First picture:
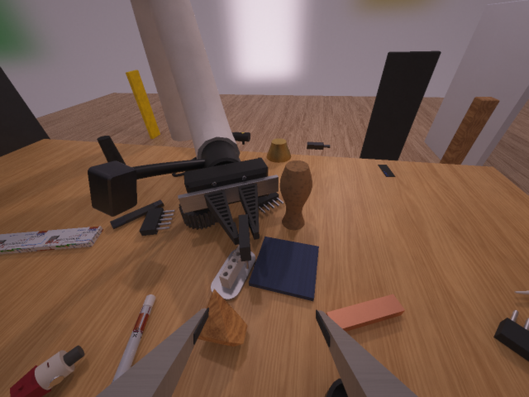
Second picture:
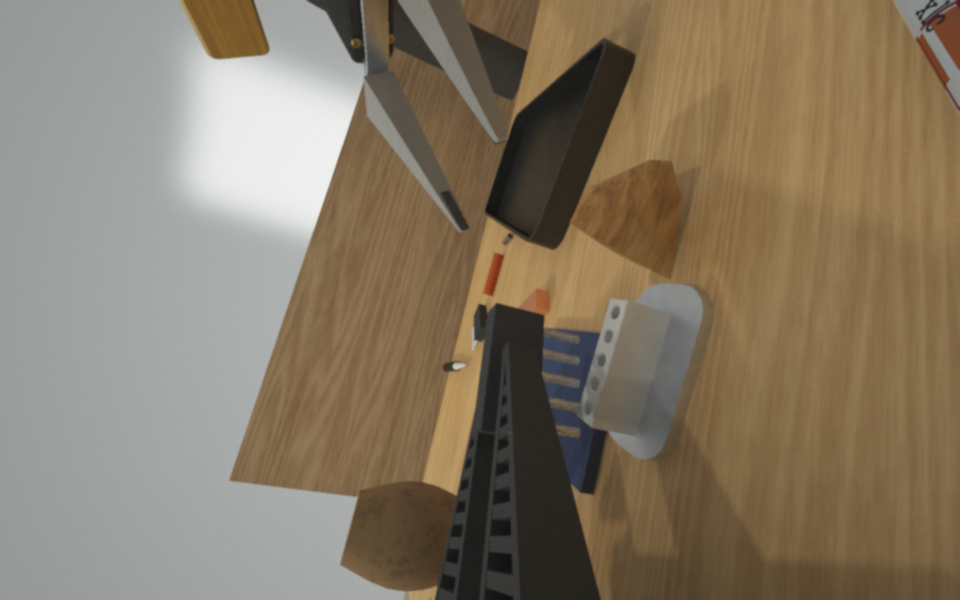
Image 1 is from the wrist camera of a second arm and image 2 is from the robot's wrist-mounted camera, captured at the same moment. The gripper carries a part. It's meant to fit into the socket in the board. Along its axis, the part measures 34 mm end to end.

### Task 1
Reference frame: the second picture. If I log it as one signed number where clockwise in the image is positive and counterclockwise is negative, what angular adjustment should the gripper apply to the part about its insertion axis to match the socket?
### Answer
28°
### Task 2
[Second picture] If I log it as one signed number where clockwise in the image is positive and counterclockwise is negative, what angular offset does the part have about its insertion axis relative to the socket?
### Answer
-28°
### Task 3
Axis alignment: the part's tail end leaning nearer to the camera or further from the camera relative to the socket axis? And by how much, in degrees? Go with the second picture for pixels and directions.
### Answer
0°
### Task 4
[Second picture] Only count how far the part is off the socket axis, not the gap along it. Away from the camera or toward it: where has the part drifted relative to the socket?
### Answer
Away from it
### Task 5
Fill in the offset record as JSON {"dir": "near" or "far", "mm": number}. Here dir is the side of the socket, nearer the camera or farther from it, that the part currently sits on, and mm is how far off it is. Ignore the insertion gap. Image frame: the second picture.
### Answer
{"dir": "far", "mm": 10.0}
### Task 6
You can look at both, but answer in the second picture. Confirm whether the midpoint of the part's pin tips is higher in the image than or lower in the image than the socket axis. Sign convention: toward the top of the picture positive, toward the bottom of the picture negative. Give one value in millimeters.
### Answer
-9.4
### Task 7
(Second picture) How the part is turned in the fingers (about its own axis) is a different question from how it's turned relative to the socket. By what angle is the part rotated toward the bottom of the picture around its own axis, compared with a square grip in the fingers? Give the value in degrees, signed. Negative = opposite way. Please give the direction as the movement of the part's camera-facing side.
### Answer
12
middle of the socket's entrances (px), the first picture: [234, 260]
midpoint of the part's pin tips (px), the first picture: [246, 253]
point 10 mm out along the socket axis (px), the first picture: [232, 253]
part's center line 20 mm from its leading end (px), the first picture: [245, 240]
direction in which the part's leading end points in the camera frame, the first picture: [0.02, 0.79, 0.61]
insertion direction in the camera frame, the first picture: [0.03, 0.78, 0.62]
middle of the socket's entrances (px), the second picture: [600, 360]
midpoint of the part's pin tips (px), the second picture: [577, 383]
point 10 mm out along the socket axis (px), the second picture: [573, 353]
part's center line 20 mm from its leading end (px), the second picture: [524, 372]
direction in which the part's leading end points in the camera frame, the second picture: [0.95, 0.24, 0.21]
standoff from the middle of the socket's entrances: 0.4 mm
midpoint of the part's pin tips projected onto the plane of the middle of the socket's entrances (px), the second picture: [578, 383]
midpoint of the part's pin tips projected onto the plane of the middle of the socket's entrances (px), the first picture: [246, 253]
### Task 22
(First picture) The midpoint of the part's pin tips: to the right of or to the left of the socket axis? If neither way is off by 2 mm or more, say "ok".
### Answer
right
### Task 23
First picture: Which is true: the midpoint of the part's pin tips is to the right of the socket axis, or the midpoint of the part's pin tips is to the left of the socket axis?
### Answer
right
